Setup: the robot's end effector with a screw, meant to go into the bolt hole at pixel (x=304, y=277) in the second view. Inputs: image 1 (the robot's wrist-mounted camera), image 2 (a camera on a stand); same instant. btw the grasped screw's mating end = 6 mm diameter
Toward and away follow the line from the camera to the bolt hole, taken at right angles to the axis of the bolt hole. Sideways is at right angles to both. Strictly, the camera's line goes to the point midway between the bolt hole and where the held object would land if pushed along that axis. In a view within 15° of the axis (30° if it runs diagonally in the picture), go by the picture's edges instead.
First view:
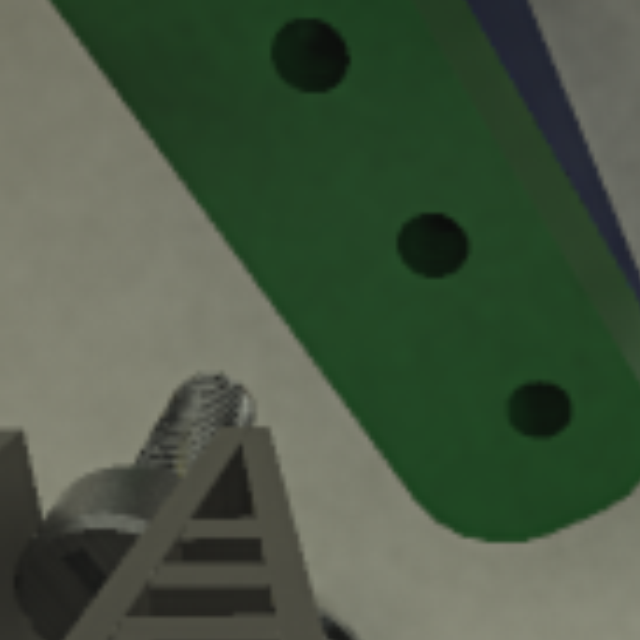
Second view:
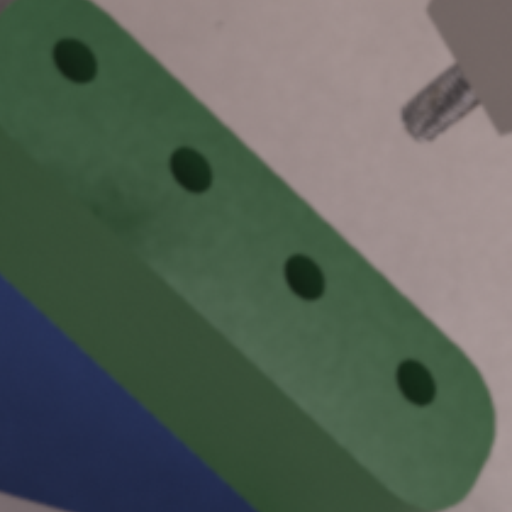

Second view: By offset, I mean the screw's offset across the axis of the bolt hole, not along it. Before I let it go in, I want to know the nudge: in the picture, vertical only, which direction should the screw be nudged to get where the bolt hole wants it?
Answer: Down
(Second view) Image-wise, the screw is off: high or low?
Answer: High
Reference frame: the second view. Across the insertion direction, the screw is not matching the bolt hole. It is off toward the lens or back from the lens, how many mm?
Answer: Toward the lens, 9.7 mm.
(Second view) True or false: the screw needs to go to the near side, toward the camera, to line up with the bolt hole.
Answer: False
